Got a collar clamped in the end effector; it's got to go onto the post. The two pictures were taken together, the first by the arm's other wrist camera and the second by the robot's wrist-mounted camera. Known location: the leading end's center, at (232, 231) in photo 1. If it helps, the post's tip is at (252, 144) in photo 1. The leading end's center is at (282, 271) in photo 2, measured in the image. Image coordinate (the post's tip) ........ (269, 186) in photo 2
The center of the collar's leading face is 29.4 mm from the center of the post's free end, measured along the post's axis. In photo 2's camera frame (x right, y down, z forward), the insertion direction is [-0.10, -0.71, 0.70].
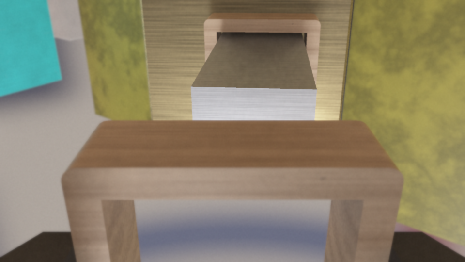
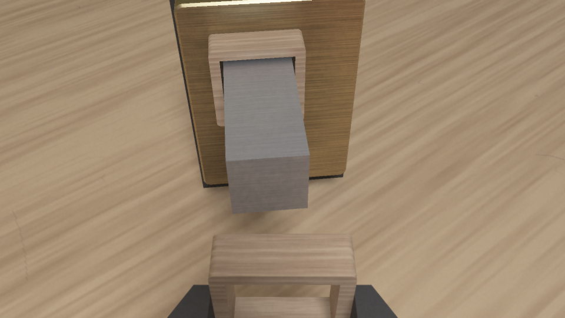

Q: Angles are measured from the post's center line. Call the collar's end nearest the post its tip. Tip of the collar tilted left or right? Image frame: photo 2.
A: Right
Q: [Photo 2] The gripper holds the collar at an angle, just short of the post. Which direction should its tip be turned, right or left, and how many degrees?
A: Left, 5 degrees
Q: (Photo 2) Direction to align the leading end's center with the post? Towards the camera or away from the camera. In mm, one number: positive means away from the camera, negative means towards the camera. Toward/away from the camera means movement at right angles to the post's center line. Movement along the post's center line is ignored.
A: -1.0
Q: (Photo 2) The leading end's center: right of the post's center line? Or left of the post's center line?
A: right
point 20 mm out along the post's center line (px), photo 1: (245, 199)
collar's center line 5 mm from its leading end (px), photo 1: (232, 255)
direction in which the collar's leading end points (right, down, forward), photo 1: [0.00, -0.42, 0.91]
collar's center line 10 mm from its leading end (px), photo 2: (282, 305)
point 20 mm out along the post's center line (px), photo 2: (274, 240)
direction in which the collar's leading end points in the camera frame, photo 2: [0.00, -0.71, 0.70]
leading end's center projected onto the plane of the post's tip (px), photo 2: (273, 187)
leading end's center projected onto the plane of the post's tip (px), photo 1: (246, 140)
